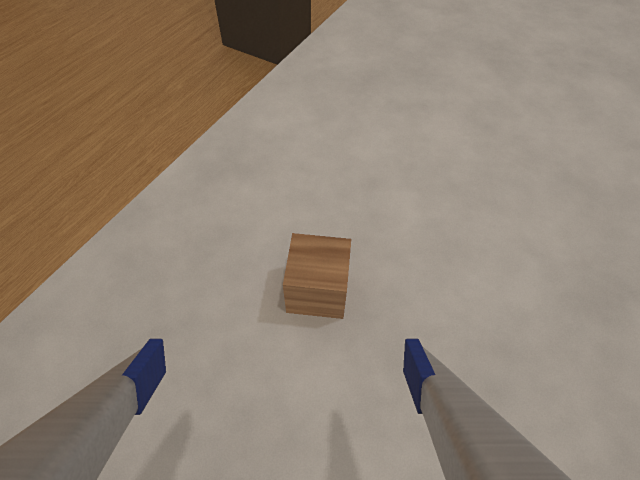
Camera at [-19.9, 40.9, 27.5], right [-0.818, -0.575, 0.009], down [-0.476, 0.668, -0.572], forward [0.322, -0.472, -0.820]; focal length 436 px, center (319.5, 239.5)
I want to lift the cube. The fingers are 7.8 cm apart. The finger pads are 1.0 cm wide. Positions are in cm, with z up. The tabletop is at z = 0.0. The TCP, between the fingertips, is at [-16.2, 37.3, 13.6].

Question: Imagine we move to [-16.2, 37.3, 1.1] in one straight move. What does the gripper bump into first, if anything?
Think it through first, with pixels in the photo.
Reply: Path of the gripper's tip: [284, 355] to [297, 434]
Height above the table: 13.6 cm to 1.1 cm
Nothing is in the way.
Answer: Nothing

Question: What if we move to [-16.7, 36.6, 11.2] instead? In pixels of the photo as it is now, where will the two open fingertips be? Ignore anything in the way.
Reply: [207, 371] and [414, 371]
